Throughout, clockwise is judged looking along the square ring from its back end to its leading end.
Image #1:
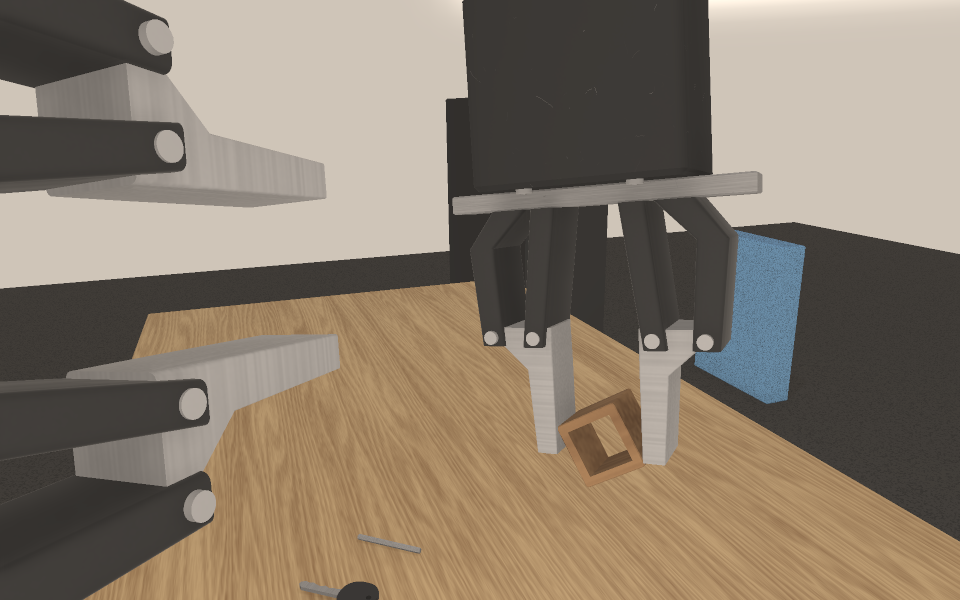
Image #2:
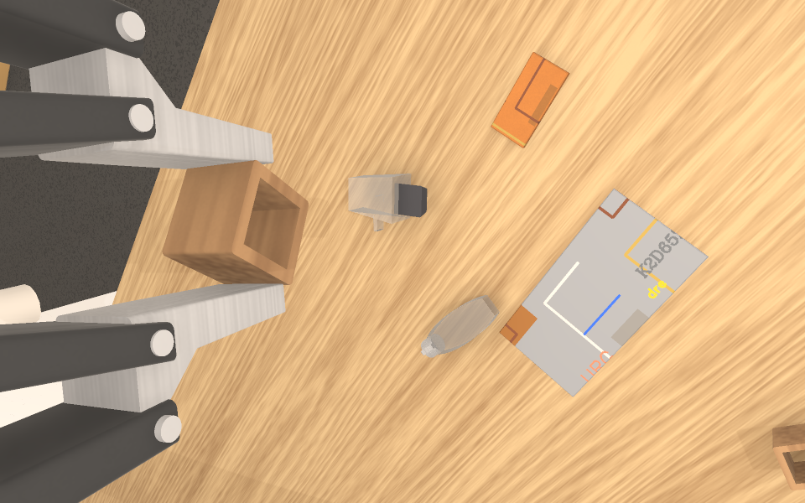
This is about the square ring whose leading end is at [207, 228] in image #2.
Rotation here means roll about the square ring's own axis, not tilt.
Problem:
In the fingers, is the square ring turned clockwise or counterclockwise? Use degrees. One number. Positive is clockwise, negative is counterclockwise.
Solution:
26
